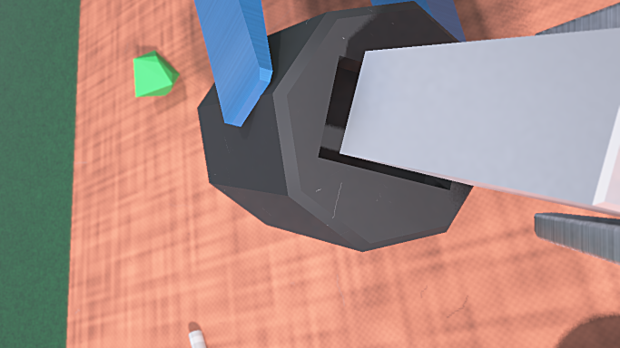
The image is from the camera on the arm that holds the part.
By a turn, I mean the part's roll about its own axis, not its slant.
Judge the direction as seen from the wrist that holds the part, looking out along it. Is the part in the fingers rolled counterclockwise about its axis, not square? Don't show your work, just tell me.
No

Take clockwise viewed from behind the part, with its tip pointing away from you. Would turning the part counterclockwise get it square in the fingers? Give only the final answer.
Yes

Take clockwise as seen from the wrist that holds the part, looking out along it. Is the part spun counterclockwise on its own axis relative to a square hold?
No
